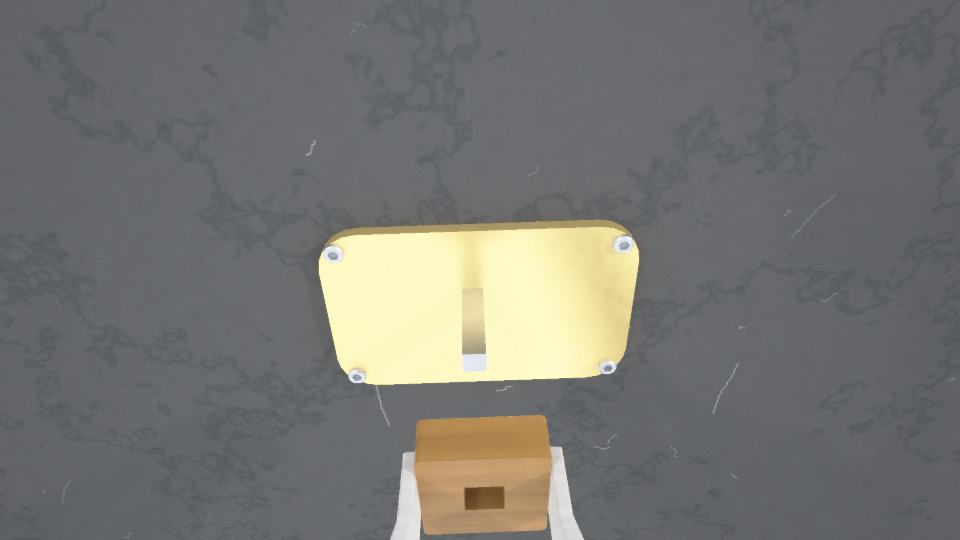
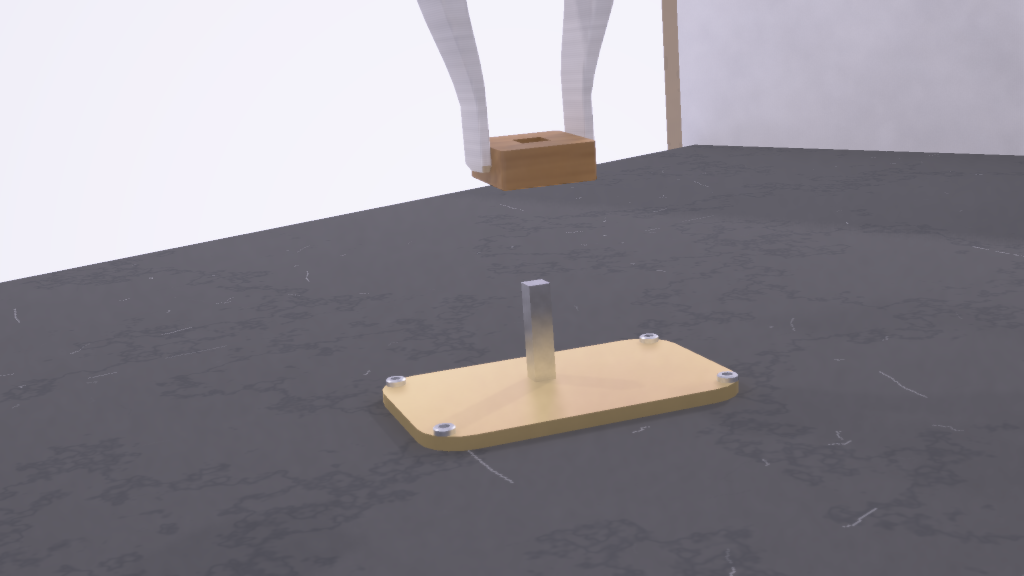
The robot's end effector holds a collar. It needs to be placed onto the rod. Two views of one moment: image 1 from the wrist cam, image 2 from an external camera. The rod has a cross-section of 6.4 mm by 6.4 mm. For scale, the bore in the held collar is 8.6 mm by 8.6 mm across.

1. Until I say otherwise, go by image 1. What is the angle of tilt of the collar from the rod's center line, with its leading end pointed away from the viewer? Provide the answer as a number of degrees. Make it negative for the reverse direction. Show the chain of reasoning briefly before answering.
Leading end at (482, 455)
10 mm back along its center line: (484, 495)
If it were straight, that would be at (484, 494)
The difference has a component of 1.2 px away from the viewer
At about 2.81 px/mm, that's 1.2 / 2.81 = 0.4 mm
Its rear end leans asin(0.4 / 10) = 2° that way, so its leading end points toward the viewer
=> -2

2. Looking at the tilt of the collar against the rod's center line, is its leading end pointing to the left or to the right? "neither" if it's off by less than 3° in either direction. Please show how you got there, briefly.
Leading end at (482, 455)
10 mm back along its center line: (484, 495)
If it were straight, that would be at (484, 494)
The difference has a component of 0.1 px to the right
At about 4.67 px/mm, that's 0.1 / 4.67 = 0.0 mm
Its rear end leans asin(0.0 / 10) = 0° that way
=> neither

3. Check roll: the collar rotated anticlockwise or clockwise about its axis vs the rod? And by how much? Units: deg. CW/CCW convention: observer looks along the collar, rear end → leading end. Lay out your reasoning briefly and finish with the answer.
Across its leading end, its midline runs from (421, 457) to (543, 453)
Matched to the rod, that would run from (421, 457) to (543, 453)
So it's rolled about 0°
=> 0°

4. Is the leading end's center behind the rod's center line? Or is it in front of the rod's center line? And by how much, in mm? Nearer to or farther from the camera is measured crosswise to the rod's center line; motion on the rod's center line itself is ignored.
0.1 mm in front
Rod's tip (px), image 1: (474, 362)
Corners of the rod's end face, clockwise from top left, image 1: (461, 354), (486, 353), (486, 371), (462, 371)
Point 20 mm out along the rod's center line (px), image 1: (476, 422)
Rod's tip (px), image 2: (535, 282)
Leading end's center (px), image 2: (532, 178)
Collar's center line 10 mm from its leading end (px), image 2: (531, 142)
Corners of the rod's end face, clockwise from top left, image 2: (521, 282), (541, 279), (550, 283), (529, 286)
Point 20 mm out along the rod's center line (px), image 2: (530, 213)
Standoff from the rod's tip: 29.8 mm
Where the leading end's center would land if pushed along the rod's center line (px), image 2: (539, 281)
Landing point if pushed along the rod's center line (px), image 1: (479, 362)
